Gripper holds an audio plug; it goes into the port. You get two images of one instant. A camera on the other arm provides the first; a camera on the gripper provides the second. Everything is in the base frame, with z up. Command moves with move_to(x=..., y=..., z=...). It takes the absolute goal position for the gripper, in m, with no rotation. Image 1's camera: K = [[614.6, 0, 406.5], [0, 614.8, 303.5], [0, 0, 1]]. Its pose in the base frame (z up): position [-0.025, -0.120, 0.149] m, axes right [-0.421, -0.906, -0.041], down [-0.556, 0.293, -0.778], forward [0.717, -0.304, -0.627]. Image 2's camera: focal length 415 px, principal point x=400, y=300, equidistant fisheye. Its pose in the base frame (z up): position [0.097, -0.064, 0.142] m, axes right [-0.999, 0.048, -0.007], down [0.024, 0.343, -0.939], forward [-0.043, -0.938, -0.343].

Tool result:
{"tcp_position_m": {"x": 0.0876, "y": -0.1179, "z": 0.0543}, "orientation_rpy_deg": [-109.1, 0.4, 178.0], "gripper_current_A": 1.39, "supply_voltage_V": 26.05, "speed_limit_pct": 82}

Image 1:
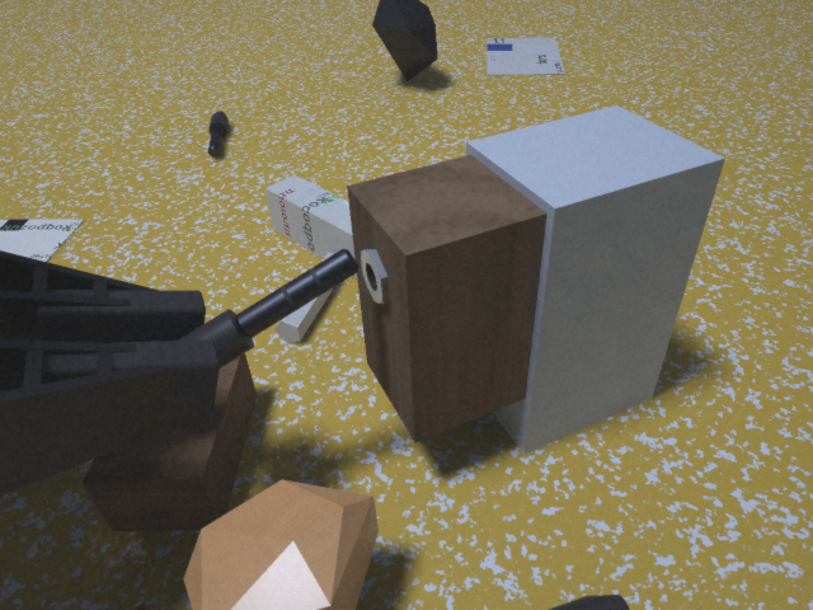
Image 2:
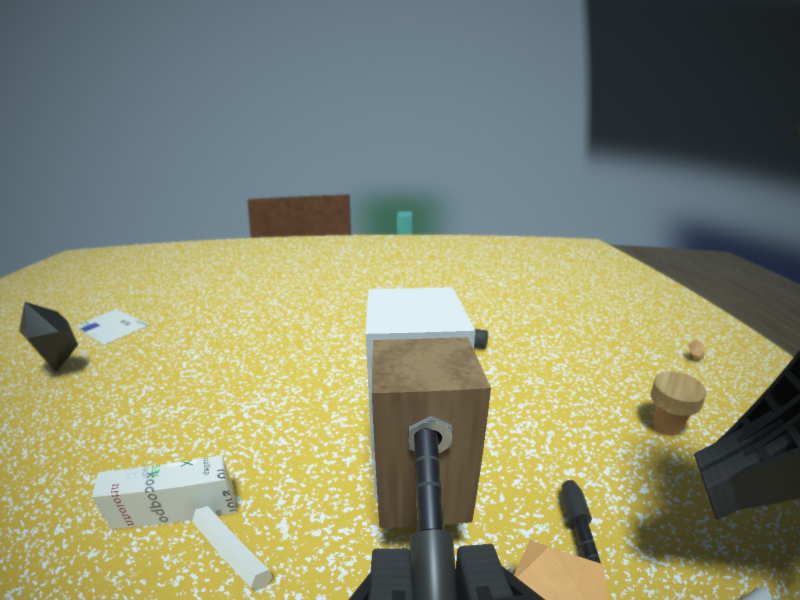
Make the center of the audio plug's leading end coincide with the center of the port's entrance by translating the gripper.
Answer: move_to(x=0.0857, y=-0.1211, z=0.0491)
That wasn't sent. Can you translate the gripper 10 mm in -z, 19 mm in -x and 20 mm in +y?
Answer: move_to(x=0.0686, y=-0.0979, z=0.0443)
